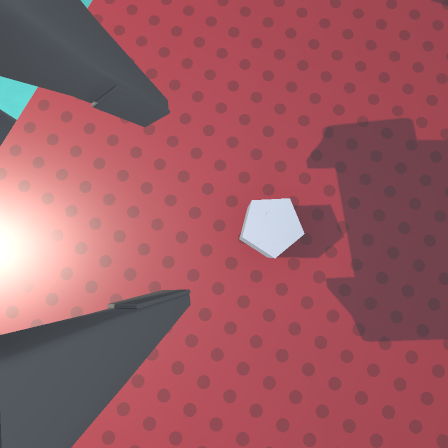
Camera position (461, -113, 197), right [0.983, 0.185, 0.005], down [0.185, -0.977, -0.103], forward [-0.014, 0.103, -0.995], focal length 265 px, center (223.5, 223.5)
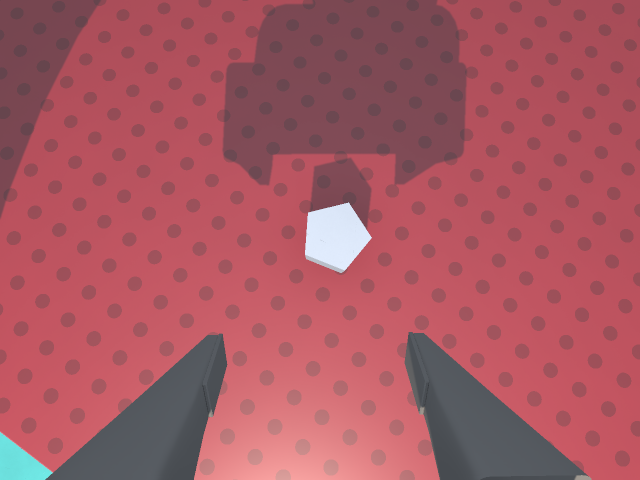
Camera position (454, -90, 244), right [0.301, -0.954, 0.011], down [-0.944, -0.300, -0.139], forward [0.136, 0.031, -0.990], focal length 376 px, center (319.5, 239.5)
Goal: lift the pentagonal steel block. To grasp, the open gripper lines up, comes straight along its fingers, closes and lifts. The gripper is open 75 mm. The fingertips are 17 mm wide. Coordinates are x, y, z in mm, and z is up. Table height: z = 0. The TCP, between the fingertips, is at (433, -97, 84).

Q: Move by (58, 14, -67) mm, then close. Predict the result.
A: It's held firmly, and lifts cleanly.

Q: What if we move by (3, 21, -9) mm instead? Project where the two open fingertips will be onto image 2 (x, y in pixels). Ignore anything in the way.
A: (186, 325) and (357, 324)
